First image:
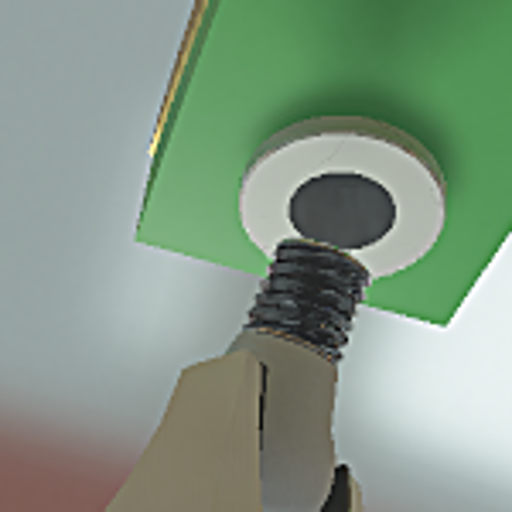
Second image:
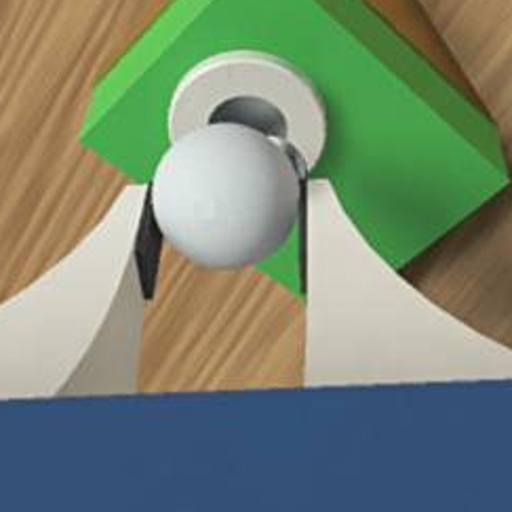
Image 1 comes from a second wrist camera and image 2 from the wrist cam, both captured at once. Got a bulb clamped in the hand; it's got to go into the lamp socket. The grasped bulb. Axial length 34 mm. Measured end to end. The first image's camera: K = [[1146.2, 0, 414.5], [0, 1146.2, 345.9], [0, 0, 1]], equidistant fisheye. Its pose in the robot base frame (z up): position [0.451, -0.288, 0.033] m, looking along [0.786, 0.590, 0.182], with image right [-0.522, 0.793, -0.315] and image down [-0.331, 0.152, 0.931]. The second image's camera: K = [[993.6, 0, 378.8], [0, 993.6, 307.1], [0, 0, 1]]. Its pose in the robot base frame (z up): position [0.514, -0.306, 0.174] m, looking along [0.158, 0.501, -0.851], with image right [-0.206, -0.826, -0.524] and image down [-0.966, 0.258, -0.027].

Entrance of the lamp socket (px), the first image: (342, 212)
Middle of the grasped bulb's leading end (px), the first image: (324, 261)
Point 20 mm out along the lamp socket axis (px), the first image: (336, 334)
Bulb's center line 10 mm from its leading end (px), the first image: (293, 339)
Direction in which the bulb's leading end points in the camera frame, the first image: [0.32, -0.90, 0.30]
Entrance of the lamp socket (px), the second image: (247, 131)
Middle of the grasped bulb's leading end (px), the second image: (272, 174)
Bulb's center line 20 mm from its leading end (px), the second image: (236, 192)
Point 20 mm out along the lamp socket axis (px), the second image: (242, 201)
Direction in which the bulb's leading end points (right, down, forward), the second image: [0.14, -0.25, 0.96]
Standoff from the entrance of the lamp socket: 12 mm
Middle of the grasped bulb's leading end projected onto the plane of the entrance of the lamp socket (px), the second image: (273, 132)
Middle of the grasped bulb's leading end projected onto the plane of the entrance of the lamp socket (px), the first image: (329, 188)
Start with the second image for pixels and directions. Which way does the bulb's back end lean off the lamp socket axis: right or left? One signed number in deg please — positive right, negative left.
-14
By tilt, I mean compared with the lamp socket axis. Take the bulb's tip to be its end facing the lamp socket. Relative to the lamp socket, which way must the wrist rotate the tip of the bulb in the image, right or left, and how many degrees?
Left, 14 degrees
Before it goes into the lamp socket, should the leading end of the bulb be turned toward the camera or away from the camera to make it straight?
toward
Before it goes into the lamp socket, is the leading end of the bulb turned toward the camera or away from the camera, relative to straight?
away
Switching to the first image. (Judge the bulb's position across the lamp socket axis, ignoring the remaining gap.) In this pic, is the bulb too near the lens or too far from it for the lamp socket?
Too near
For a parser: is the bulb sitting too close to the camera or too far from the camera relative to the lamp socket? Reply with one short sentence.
It is too close to the camera.
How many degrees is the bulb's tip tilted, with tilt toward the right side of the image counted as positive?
17°
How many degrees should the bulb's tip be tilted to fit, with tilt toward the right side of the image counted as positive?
-17°
